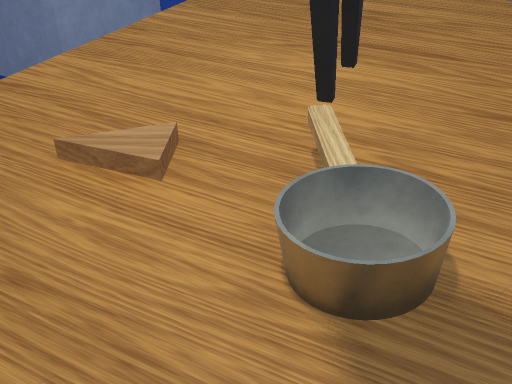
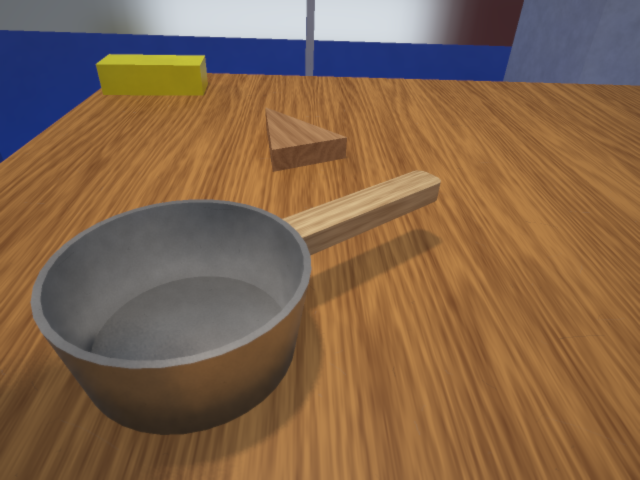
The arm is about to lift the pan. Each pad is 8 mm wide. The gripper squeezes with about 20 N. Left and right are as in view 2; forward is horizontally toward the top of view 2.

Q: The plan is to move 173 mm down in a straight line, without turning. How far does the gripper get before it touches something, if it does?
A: About 164 mm
